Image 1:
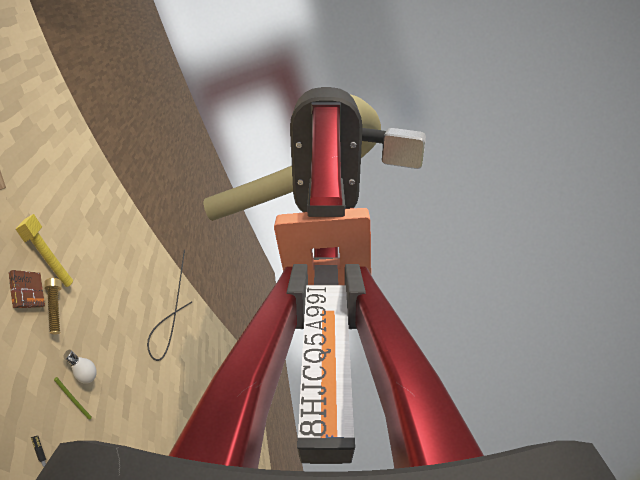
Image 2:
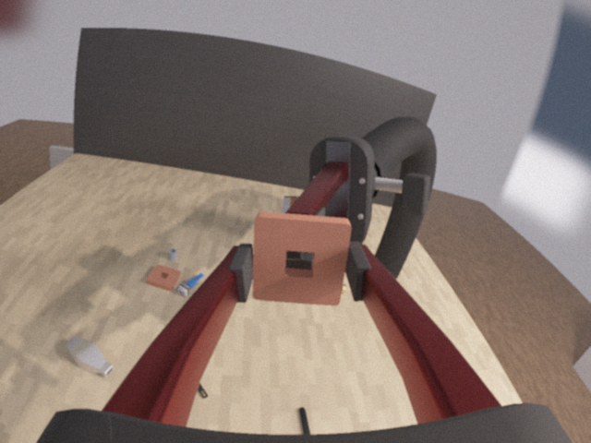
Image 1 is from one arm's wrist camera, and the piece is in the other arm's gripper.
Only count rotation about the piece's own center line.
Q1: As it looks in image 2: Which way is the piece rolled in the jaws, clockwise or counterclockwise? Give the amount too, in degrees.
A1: 5.1° clockwise
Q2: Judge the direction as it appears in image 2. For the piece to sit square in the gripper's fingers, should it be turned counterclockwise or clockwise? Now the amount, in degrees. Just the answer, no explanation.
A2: 5.1° counterclockwise
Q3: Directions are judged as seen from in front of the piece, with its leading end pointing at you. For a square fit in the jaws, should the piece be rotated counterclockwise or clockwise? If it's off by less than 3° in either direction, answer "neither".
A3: clockwise
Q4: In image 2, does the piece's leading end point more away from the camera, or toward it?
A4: away
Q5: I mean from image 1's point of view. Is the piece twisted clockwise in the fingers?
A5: no
